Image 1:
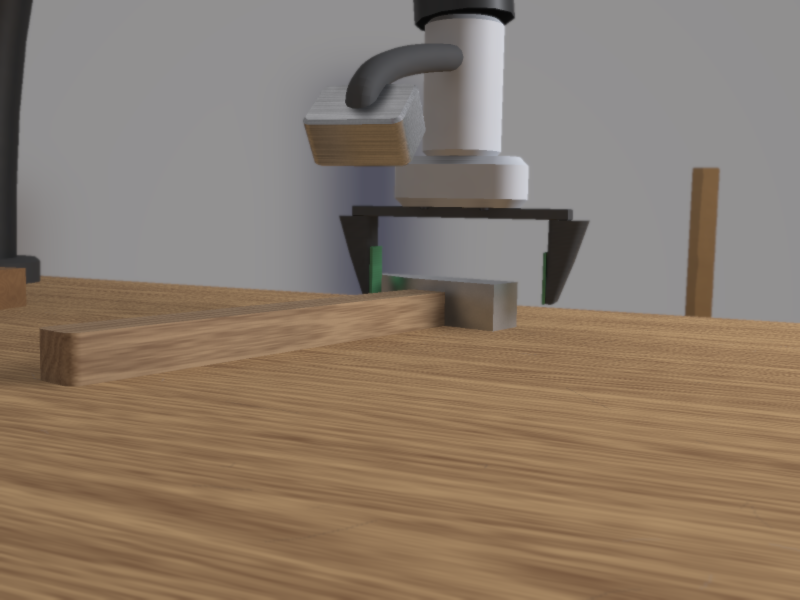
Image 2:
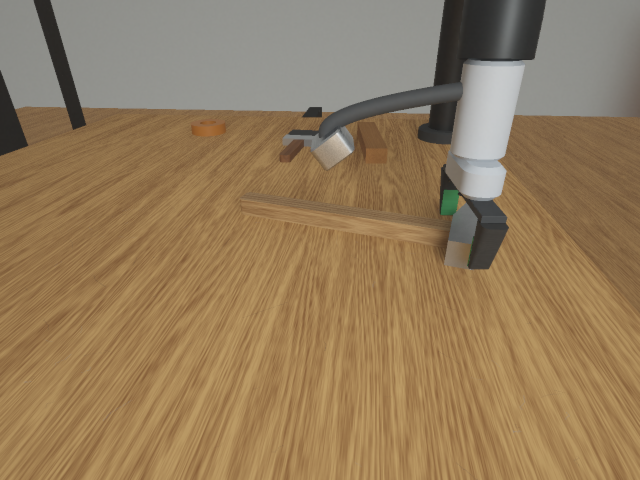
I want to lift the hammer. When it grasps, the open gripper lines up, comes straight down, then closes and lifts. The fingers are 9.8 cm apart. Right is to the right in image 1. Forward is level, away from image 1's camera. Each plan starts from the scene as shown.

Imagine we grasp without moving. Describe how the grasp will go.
It's held firmly, and lifts cleanly.

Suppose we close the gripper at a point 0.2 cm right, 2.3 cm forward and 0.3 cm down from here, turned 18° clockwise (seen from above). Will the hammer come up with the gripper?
No.

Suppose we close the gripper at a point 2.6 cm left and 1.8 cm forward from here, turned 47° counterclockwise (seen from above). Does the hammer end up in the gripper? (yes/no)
yes

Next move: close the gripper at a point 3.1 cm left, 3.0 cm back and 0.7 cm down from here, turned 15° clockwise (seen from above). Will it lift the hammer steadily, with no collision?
Yes

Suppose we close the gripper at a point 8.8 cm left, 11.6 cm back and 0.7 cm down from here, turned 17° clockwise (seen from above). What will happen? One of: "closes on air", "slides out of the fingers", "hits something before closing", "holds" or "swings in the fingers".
swings in the fingers

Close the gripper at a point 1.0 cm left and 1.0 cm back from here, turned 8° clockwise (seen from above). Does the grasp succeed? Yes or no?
Yes

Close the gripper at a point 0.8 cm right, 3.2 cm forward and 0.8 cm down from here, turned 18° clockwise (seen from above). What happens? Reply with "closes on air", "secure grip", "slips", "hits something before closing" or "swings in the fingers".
closes on air

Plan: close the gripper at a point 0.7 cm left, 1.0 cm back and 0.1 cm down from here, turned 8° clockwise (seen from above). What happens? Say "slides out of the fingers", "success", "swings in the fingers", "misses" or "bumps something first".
success
